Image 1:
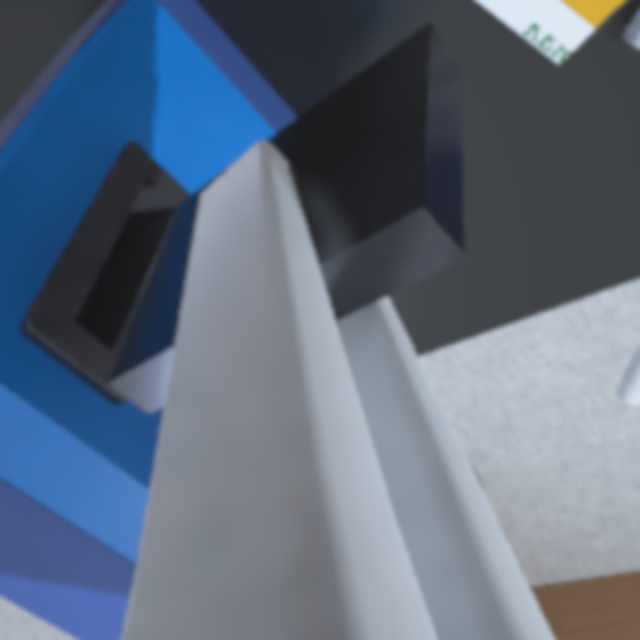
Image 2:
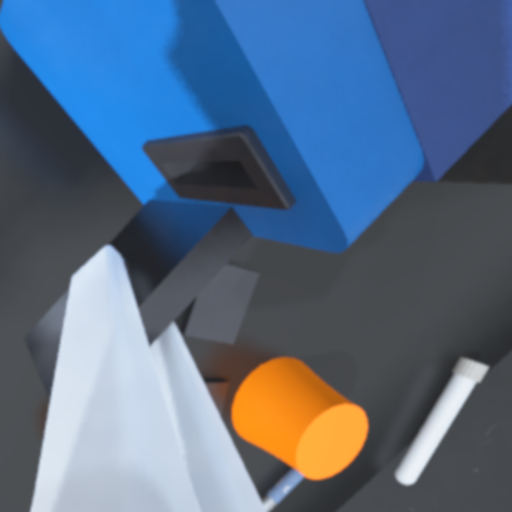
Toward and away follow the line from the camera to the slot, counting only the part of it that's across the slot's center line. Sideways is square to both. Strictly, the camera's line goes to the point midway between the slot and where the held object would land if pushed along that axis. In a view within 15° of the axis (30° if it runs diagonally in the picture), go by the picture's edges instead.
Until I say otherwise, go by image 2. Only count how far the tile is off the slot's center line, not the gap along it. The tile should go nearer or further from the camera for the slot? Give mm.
Further, 15.3 mm.
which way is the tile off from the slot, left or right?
right
